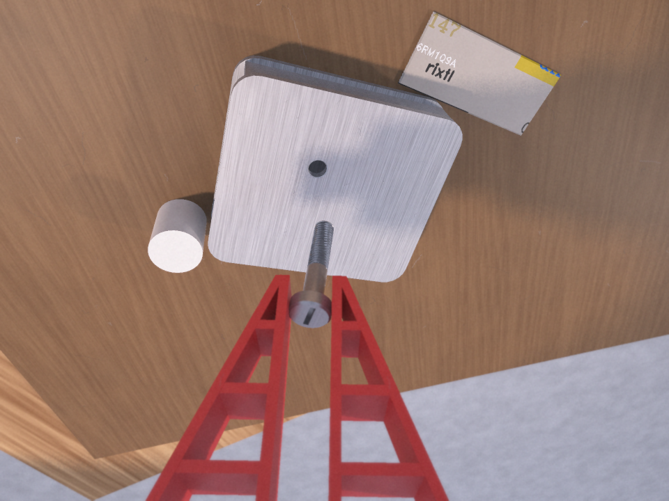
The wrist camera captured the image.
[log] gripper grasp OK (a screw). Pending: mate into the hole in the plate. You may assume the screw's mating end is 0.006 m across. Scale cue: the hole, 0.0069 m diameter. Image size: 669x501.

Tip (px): (324, 227)
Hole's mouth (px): (317, 169)
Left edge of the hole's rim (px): (308, 171)
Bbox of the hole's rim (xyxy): [308, 160, 326, 177]
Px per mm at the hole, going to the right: 2.7
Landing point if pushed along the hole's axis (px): (311, 167)
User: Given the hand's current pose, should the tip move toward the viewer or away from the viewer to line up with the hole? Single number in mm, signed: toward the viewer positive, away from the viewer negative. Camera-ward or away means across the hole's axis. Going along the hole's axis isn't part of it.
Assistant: -1
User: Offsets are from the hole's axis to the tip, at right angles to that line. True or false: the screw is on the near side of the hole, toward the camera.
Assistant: True
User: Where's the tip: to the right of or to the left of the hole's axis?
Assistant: Left
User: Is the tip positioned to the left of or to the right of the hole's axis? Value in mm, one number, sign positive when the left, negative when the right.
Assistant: 2
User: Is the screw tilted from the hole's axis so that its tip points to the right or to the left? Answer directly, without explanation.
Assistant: Right
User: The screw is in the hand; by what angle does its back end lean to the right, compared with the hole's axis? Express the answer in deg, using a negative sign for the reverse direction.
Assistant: -15
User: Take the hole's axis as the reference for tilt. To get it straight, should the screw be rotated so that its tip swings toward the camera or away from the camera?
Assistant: Away from the camera
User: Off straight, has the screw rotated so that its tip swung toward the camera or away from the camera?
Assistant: Toward the camera
